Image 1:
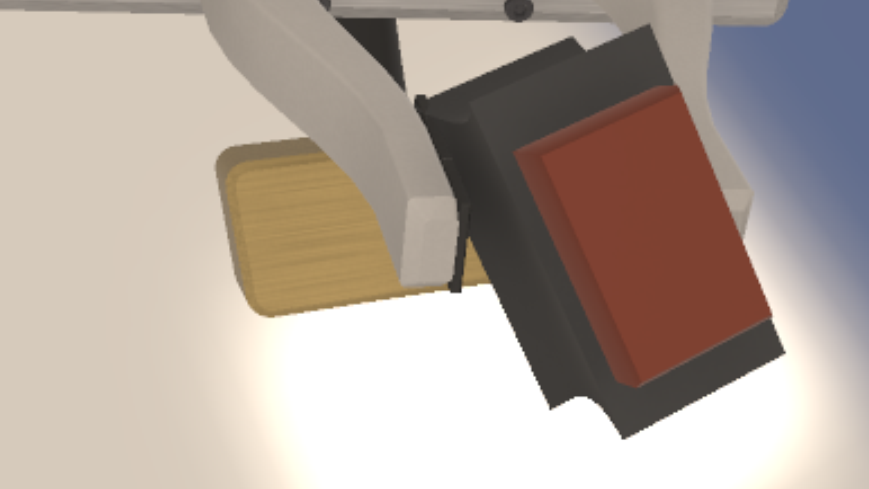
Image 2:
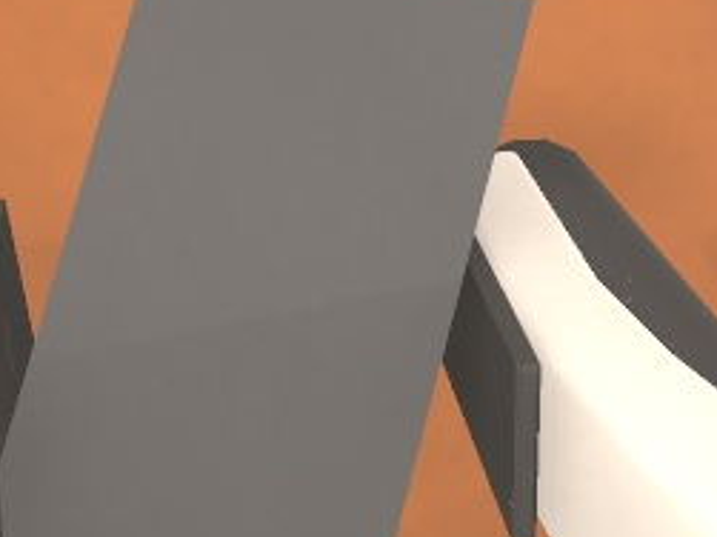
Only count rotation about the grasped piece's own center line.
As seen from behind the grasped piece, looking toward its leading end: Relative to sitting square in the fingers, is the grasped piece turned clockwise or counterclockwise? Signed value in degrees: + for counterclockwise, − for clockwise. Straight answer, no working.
-23

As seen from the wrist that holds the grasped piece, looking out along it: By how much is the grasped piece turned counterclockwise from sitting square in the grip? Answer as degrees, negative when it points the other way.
-23

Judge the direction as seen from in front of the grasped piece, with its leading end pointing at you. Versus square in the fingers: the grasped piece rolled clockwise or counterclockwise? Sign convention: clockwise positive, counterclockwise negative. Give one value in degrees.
-23

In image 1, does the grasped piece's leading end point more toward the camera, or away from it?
toward

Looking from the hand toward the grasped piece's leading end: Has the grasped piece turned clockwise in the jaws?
yes
